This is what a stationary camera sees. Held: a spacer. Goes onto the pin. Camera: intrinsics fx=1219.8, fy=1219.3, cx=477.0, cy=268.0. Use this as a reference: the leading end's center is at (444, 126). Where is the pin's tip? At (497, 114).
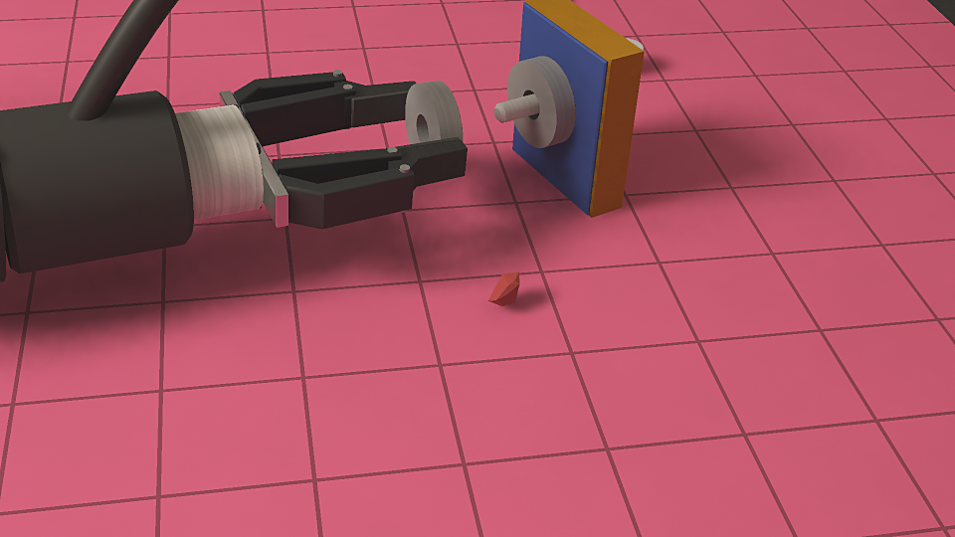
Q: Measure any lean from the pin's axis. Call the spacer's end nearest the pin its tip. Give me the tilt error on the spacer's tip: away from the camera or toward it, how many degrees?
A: Toward the camera, 4°

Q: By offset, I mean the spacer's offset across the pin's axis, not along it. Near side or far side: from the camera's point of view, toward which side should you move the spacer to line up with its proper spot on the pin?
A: Near side

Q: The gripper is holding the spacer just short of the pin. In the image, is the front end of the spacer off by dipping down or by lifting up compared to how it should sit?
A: down

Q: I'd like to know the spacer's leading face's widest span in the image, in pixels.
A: 92

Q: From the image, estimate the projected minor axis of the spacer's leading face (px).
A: 34

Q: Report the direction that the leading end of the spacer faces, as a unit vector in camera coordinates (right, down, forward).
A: [0.91, -0.19, 0.38]

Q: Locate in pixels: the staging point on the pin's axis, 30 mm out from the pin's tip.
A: (444, 128)

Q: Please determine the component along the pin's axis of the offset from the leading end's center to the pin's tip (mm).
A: 28.1

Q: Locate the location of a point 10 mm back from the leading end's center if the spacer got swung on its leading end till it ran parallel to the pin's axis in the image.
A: (426, 131)

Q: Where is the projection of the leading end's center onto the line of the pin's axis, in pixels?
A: (448, 127)

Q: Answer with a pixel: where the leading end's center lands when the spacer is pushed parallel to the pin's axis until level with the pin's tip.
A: (493, 113)
